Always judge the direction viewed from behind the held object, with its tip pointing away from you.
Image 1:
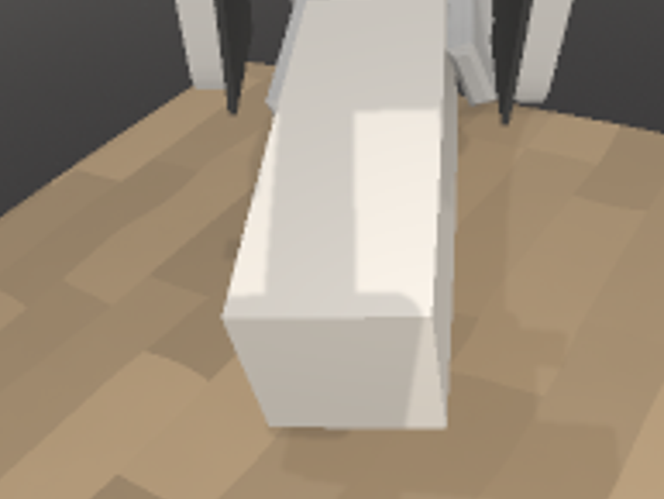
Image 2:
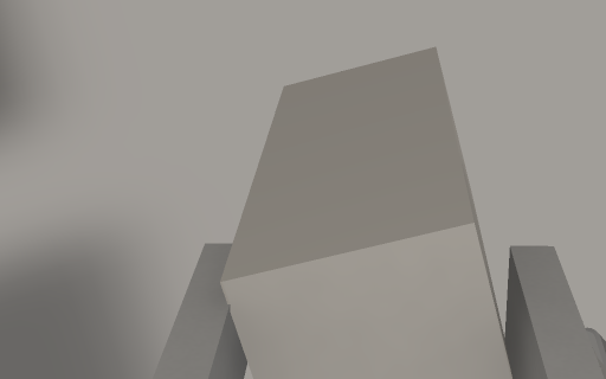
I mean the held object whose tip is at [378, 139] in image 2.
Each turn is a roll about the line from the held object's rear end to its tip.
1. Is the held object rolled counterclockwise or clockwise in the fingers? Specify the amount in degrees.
counterclockwise, 15°

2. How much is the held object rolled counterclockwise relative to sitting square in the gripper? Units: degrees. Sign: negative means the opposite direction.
+15
